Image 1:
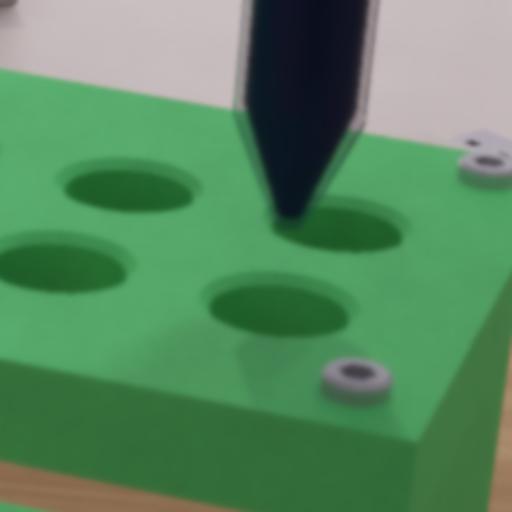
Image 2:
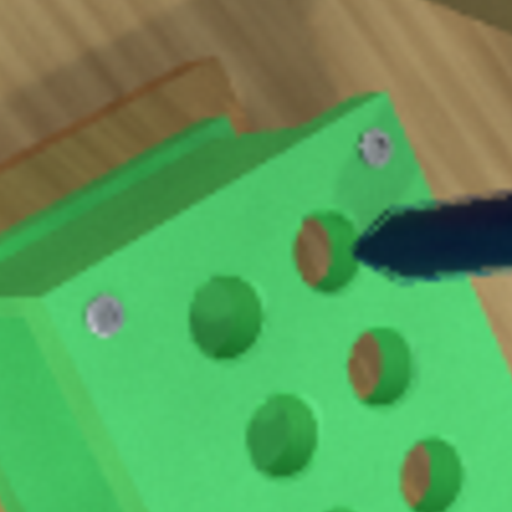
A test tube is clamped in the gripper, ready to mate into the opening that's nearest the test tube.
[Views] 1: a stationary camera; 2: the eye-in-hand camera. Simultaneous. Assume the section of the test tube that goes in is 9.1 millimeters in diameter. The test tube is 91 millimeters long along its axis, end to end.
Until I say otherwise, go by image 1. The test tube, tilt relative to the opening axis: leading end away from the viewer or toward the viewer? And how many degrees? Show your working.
If it were straight, the test tube would be seen about 68° from end-on
It's seen about 63° from end-on
Its rear end leans 68 - 63 = 5° toward the viewer, so its leading end points away from the viewer
=> Away, 5 degrees
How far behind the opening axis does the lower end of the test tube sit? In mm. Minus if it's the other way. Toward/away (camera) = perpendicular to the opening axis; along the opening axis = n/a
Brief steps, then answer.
Image 1: leading end at (288, 223), opening at (279, 303)
Image 2: leading end at (358, 250), opening at (331, 251)
Let g be the gap along the axis, d the offset away from image 1's camera, and s the offset to the right in image 1
s ≈ 0.0 mm
In image 1 it looks 5.6 mm out along the axis: 0.92 g + 0.4 d = 5.6
In image 2 it looks 3.2 mm out along the axis: 0.55 g - 0.64 d - 0.54 s = 3.2
Solving: g = 6.0 mm, d = 0.2 mm
=> 0.2
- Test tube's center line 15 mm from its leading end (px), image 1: (308, 21)
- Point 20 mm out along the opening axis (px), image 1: (306, 29)
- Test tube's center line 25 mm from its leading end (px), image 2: (498, 232)
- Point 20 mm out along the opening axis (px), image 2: (427, 248)
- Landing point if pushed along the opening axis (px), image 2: (330, 251)
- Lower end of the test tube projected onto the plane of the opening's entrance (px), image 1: (280, 302)
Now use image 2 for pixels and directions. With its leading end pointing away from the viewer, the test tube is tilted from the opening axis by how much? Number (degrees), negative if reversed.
-4
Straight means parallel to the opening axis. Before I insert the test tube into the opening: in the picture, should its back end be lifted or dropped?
Dropped
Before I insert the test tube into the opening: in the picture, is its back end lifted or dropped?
Lifted
